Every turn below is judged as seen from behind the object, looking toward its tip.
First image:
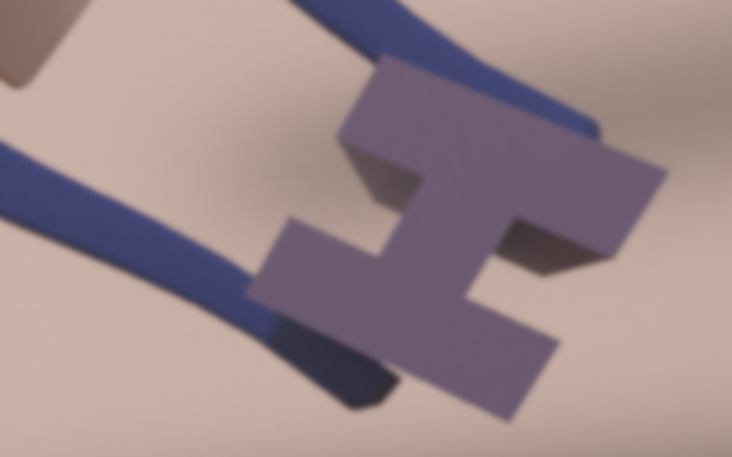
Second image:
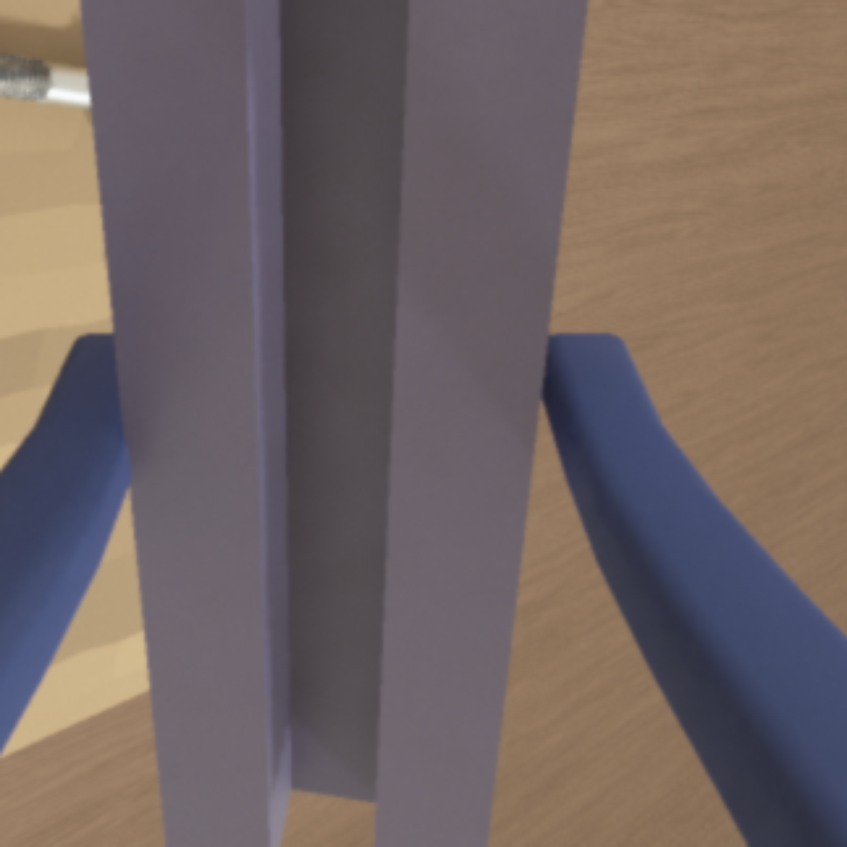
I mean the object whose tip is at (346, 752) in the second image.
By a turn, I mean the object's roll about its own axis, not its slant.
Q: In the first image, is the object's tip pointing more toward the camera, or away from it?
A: Toward

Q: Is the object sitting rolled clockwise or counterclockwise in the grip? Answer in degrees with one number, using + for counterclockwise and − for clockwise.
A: -9

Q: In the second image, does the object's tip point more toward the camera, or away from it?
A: Away
